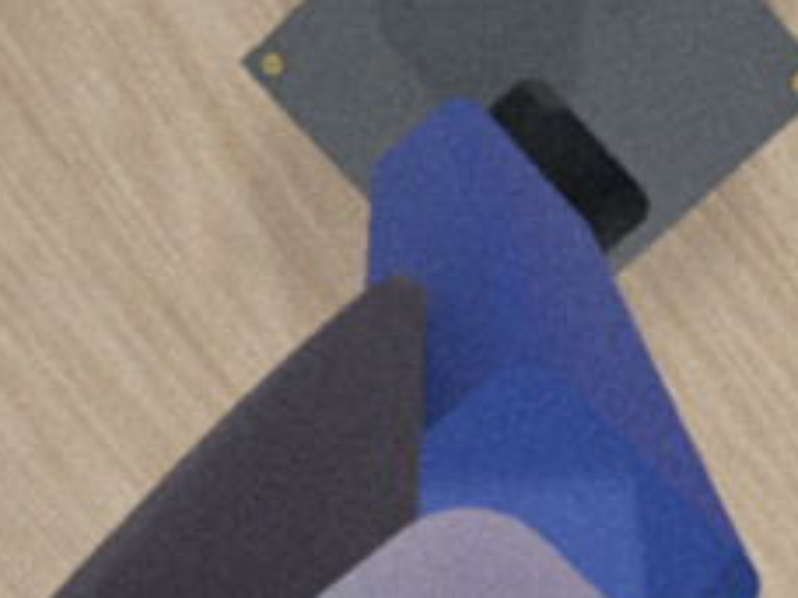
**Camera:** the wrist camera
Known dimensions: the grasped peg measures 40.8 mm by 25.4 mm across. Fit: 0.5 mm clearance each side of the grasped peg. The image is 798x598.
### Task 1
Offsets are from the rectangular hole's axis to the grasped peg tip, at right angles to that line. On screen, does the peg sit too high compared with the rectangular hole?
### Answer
Yes

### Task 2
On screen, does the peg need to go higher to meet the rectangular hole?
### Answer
No

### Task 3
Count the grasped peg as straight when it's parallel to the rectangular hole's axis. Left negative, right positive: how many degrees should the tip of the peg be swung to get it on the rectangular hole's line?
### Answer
4°

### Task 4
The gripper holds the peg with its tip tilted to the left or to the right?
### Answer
The tip is tilted to the left.

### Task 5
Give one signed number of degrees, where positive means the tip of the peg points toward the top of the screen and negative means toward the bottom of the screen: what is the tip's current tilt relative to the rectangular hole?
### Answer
5

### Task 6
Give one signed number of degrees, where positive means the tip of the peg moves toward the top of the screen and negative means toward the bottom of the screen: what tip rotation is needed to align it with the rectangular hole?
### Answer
-5

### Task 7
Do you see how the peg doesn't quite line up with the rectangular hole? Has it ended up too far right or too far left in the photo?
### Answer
It's ended up too far left.

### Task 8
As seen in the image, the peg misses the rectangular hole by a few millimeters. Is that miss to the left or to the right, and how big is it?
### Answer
To the left, 14.8 mm

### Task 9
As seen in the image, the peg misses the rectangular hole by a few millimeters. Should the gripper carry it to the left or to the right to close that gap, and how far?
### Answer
To the right, 14.8 mm
